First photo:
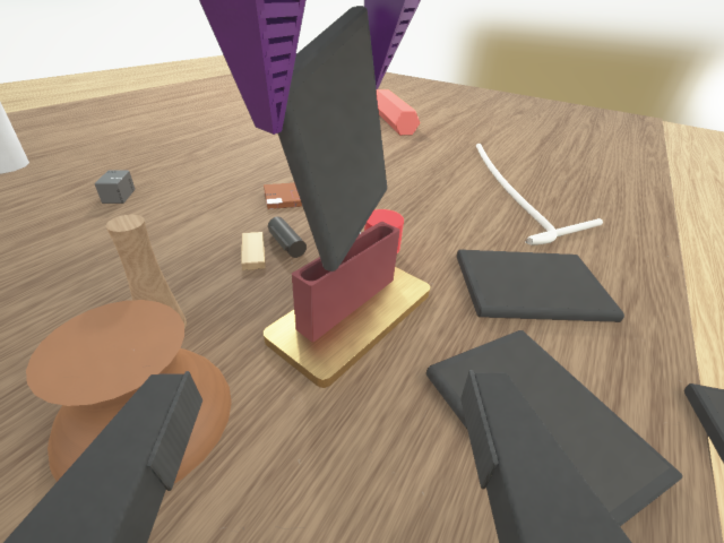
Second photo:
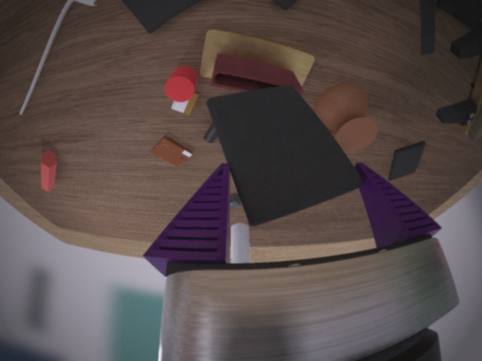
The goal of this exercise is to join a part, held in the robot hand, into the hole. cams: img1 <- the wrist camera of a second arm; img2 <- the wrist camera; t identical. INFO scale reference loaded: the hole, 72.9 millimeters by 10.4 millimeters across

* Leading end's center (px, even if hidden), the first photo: (358, 225)
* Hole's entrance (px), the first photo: (351, 249)
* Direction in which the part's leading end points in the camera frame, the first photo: [0.14, 0.63, 0.77]
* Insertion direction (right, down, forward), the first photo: [-0.05, 0.80, 0.60]
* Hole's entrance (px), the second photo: (258, 87)
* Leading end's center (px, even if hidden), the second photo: (251, 94)
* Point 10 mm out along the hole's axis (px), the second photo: (259, 93)
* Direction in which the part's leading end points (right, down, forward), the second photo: [-0.31, -0.82, 0.49]
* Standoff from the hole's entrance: 12.7 mm
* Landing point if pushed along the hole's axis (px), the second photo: (250, 86)
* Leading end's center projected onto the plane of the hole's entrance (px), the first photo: (357, 244)
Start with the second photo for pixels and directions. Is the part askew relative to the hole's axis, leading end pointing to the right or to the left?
Left
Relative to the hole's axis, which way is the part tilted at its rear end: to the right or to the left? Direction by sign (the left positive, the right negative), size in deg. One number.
-16
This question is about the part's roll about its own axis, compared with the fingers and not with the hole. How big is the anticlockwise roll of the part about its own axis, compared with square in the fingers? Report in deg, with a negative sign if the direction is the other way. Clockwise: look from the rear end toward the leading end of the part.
-1
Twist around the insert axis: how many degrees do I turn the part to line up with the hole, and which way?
14°, clockwise
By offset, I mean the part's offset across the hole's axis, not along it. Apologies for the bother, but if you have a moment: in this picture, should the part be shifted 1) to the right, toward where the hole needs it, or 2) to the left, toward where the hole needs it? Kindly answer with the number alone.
1
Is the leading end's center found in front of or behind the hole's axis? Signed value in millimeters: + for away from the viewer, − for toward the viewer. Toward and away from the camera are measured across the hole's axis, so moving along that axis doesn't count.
-1.7
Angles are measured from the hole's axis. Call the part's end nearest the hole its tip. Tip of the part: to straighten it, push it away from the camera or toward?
Away
